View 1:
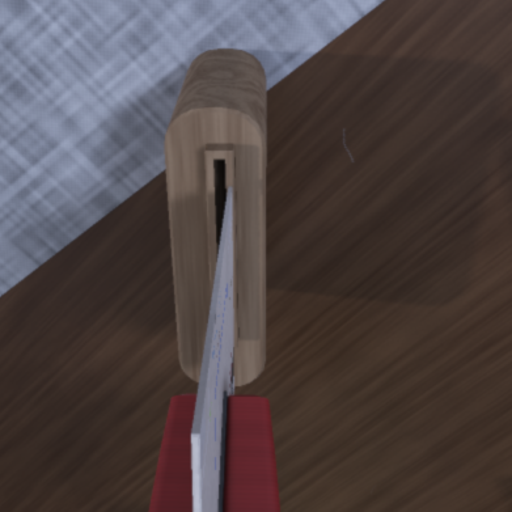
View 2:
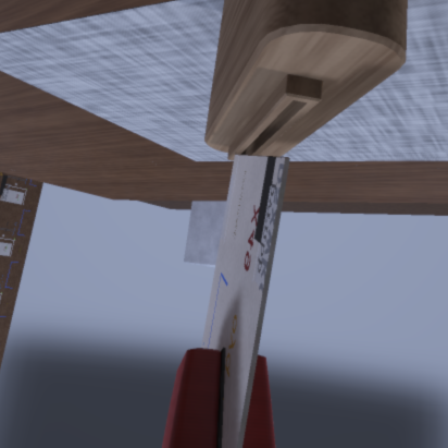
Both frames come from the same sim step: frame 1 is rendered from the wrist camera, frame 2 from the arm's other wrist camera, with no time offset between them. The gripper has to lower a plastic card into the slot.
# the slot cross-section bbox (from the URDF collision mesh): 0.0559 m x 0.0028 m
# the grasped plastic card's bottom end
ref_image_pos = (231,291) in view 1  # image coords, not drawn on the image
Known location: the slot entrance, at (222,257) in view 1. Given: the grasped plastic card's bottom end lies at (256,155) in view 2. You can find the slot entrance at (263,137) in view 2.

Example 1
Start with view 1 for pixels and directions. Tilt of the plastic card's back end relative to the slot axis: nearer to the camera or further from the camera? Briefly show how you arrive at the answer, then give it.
Tip at (231,291)
50 mm back along its center line: (219,429)
If it were straight, that would be at (216,479)
The difference has a component of 44.2 px nearer to the camera
At about 4.07 px/mm, that's 44.2 / 4.07 = 10.9 mm
Its back end leans asin(10.9 / 50) = 13° that way, so its tip points further from the camera
Answer: nearer
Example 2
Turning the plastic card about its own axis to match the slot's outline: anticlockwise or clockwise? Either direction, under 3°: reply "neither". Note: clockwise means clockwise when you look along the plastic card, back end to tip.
neither
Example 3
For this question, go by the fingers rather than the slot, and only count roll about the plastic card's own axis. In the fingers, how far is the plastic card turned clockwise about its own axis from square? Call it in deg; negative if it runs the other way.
0
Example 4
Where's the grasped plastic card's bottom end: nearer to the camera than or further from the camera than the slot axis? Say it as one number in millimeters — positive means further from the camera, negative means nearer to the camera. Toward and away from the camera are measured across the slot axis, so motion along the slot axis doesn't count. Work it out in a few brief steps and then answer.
View 1: tip at (231,291), slot at (222,257)
View 2: tip at (256,155), slot at (263,137)
Let g be the gap along the axis, d the offset away from view 1's camera, and s the offset to the right in view 1
s ≈ 3.0 mm
In view 1 it looks 7.8 mm out along the axis: 0.59 g + 0.8 d - 0.01 s = 7.8
In view 2 it looks 4.1 mm out along the axis: 0.96 g - 0.25 d - 0.08 s = 4.1
Solving: g = 5.9 mm, d = 5.4 mm
Answer: 5.4
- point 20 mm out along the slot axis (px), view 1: (216,312)
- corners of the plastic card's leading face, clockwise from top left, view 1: (228,191), (232,191), (234,384), (230,384)
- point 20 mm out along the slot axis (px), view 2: (254,223)
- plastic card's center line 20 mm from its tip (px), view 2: (240,246)
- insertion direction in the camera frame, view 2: [0.12, -0.95, 0.29]
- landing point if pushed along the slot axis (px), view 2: (259,129)
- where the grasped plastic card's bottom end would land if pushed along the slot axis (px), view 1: (232,275)
